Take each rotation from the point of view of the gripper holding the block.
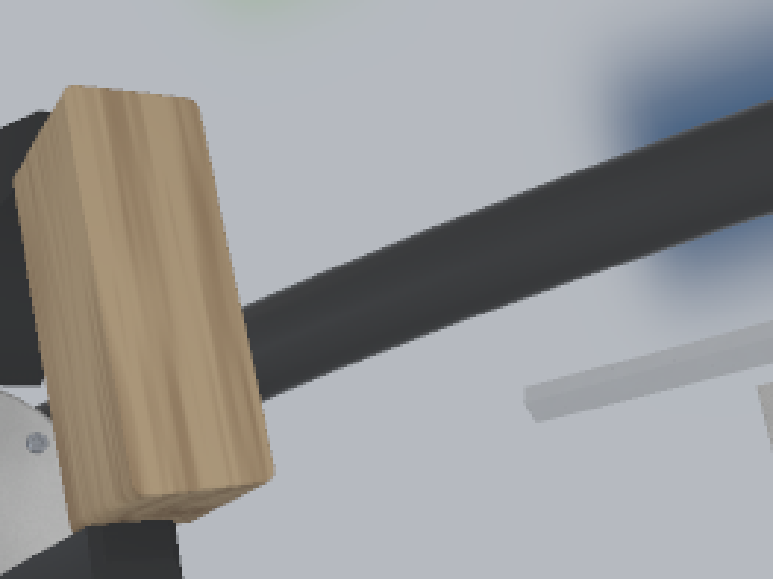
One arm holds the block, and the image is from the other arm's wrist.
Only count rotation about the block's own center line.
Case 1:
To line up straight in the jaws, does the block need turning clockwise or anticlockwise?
anticlockwise
